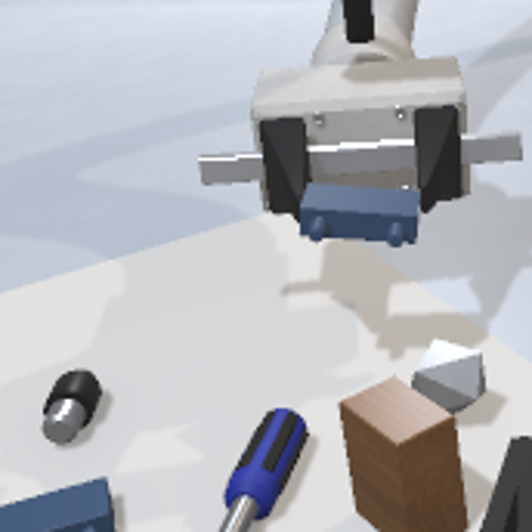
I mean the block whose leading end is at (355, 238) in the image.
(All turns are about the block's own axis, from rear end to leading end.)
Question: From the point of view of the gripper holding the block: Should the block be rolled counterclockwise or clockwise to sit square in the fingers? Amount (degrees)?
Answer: Clockwise, 7°

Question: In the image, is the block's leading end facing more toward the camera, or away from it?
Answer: Toward

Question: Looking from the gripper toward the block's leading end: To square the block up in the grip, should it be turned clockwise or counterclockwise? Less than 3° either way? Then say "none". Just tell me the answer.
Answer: Clockwise

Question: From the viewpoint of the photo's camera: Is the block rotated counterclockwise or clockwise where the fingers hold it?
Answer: Clockwise

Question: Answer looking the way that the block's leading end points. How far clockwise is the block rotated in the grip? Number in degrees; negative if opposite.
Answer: -7
